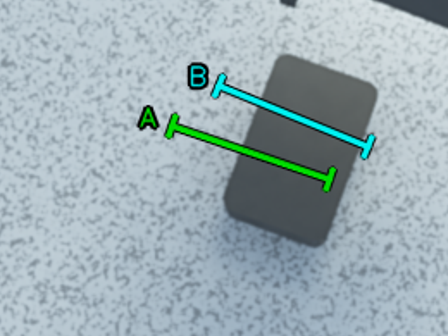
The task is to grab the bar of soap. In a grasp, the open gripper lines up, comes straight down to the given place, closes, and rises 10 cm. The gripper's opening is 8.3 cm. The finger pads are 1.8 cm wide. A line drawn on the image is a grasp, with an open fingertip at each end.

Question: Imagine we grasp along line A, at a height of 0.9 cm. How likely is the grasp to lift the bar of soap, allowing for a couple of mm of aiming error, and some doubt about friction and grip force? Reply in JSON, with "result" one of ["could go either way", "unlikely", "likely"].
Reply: {"result": "unlikely"}
